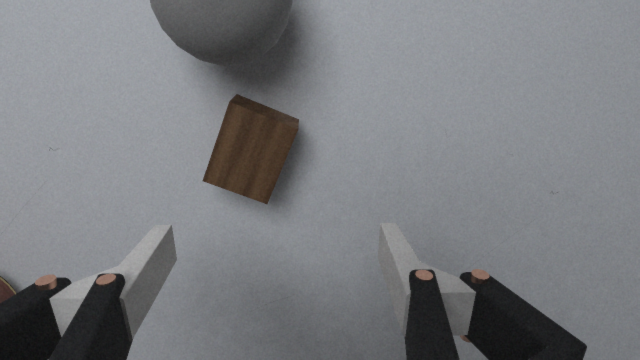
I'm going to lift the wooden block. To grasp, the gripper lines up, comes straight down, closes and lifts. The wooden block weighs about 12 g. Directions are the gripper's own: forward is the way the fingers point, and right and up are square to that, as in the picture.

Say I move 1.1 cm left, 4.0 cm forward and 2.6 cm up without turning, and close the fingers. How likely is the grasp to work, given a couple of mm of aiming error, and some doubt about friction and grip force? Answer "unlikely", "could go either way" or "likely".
likely
